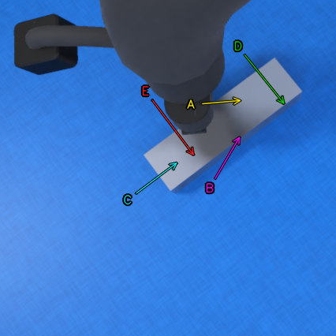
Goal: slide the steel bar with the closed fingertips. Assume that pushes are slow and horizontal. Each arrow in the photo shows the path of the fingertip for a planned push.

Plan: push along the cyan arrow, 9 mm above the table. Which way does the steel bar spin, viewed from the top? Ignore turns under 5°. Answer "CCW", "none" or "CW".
none

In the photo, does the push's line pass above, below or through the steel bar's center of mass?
Through it

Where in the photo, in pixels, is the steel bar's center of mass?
(224, 126)

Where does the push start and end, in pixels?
From (136, 193) to (176, 163)
